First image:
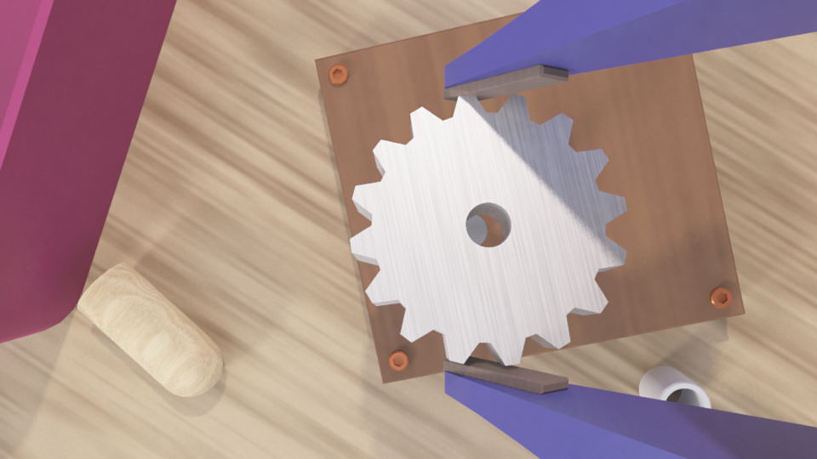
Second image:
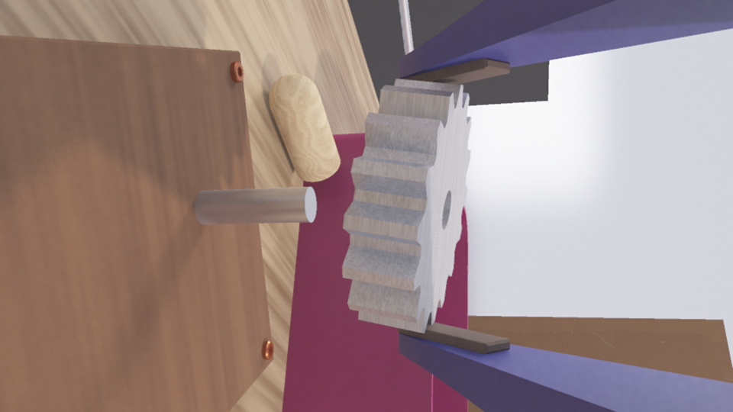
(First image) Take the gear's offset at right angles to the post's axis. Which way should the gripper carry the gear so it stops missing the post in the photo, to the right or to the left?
It should carry it to the left.

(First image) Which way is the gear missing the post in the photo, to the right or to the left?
It's missing it to the right.

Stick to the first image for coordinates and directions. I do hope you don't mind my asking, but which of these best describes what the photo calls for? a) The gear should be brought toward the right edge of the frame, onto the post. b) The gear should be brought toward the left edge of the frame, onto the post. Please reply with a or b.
b

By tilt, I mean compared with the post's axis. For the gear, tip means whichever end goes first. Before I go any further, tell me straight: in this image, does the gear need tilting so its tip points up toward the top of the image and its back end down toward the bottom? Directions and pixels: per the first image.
Yes

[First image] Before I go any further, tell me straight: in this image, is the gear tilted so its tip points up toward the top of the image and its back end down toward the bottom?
No

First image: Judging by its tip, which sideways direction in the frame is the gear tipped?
Left

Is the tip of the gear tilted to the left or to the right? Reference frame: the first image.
The tip is tilted to the left.

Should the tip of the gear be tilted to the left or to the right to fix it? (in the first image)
The tip should be tilted to the right.
